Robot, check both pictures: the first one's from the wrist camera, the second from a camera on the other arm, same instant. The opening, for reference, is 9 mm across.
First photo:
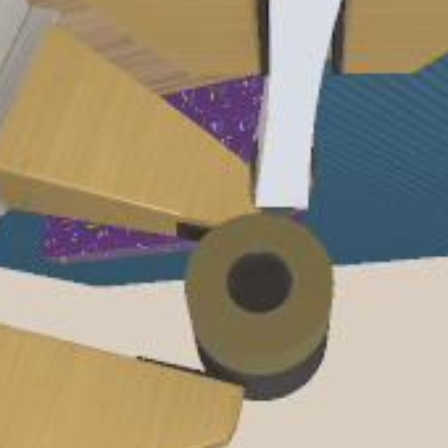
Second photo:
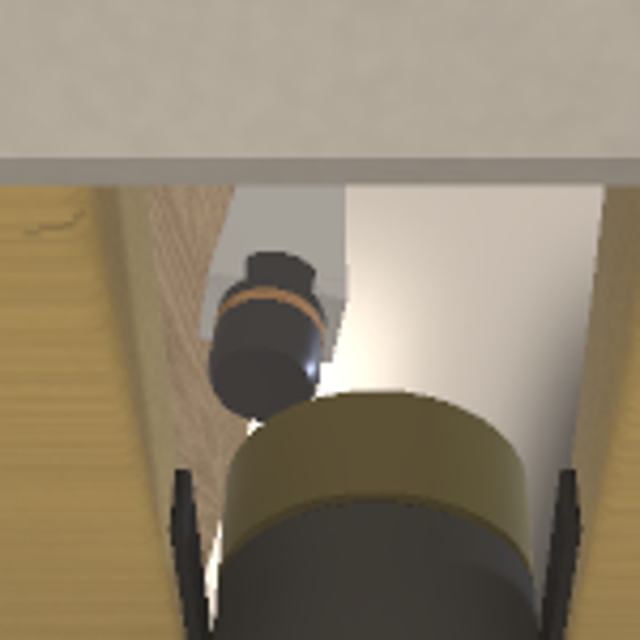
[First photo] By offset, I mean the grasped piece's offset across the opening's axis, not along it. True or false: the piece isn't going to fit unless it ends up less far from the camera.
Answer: True
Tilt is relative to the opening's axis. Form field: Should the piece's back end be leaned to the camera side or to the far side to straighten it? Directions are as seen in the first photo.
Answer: The back end should be leaned 4° to the far side.
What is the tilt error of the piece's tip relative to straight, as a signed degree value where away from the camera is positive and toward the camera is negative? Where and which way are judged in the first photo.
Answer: +4°
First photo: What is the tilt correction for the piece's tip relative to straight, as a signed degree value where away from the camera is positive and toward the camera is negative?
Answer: -4°
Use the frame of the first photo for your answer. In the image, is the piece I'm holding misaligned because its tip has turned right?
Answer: No
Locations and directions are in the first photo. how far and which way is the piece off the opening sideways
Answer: 3.1 mm right
